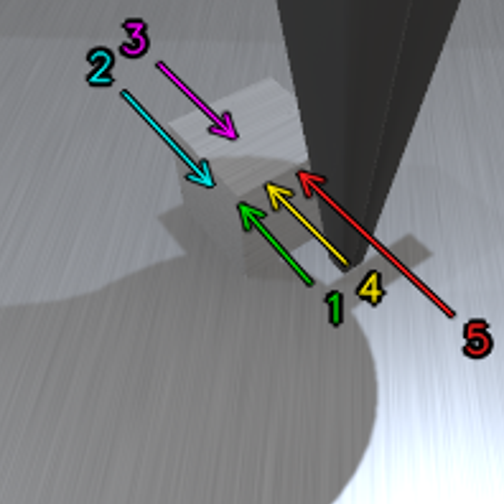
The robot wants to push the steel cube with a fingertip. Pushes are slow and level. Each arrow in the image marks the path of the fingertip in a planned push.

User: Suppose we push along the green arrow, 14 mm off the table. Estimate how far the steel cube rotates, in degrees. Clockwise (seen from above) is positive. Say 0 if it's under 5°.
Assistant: 16
